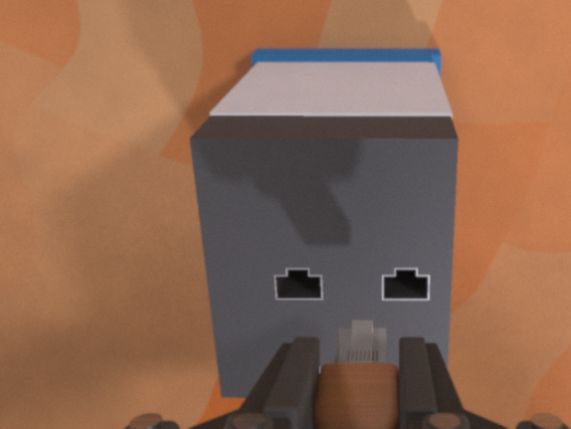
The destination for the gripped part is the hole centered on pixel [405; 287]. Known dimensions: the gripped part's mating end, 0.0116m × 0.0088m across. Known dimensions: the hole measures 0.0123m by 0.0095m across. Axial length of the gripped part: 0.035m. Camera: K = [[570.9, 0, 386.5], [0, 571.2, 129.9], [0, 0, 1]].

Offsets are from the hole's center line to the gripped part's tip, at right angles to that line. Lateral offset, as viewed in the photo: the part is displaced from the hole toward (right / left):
Left

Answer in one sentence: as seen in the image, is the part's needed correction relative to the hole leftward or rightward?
Its needed correction is rightward.

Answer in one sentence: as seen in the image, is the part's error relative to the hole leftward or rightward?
Its error is leftward.

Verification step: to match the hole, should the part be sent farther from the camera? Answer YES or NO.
NO

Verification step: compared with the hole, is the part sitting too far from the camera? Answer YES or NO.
YES
